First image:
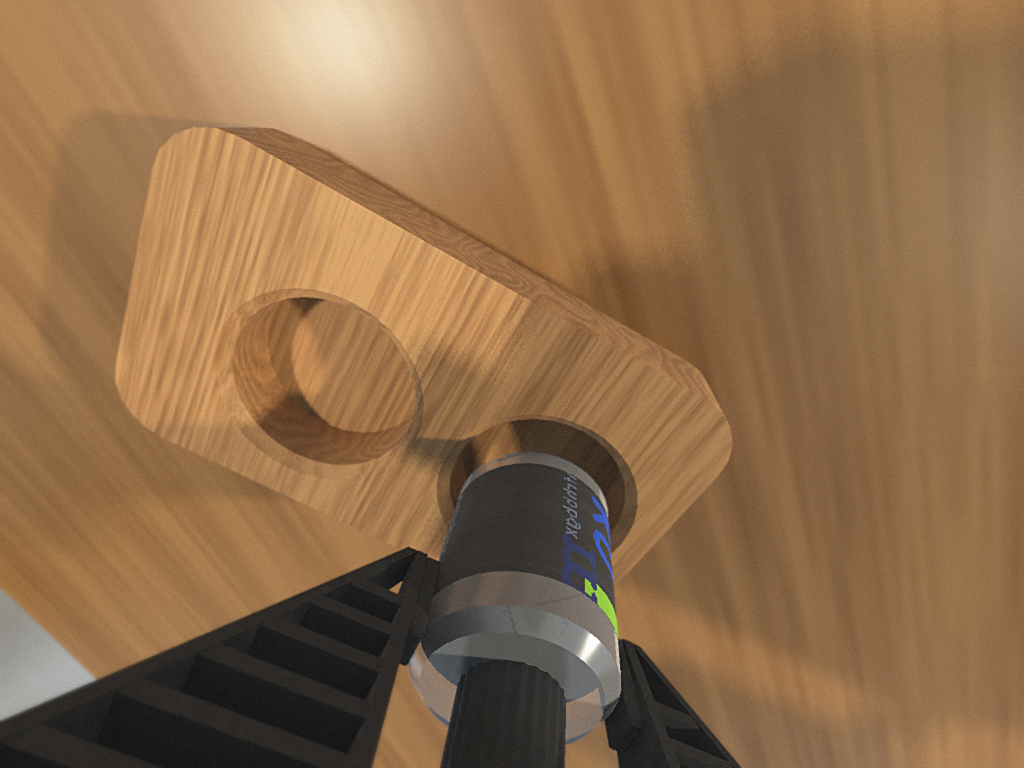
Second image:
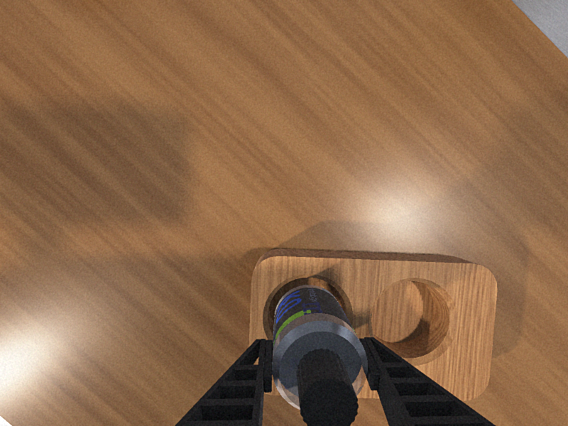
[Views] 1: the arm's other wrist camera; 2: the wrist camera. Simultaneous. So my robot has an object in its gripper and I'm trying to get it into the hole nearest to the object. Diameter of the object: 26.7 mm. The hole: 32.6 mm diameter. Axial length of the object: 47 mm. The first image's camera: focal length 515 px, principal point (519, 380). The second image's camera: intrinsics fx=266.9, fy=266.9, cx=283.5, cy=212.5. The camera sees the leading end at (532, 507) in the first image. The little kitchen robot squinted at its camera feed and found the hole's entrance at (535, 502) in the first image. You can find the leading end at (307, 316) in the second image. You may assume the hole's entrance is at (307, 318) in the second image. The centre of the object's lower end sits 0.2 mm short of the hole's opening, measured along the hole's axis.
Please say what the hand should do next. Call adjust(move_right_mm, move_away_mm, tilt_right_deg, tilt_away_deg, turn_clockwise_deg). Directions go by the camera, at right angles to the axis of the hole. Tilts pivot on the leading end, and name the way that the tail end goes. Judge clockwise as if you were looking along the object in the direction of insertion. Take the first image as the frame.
adjust(0.3, -1.1, 0, 0, 0)
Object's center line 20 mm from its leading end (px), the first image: (522, 596)
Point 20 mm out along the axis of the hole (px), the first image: (526, 590)
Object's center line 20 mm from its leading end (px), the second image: (314, 342)
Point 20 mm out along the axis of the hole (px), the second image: (314, 346)
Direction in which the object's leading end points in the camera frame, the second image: [-0.01, -0.05, 1.00]
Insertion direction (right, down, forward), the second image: [-0.01, -0.06, 1.00]
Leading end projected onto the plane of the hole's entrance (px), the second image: (307, 315)
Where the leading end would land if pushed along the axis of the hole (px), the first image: (533, 506)
